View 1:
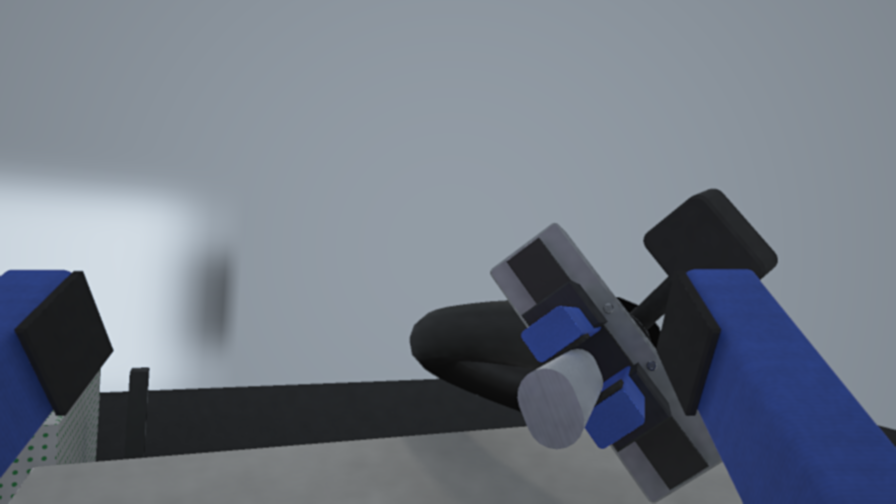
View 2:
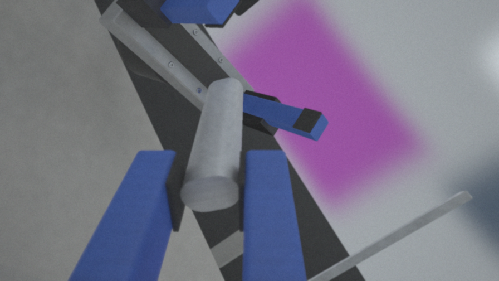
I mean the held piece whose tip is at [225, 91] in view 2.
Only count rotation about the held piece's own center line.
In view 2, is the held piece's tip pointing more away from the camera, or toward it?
Away

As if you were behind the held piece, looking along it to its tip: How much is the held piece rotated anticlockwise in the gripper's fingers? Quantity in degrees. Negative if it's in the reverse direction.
14

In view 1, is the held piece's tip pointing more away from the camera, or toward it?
Toward
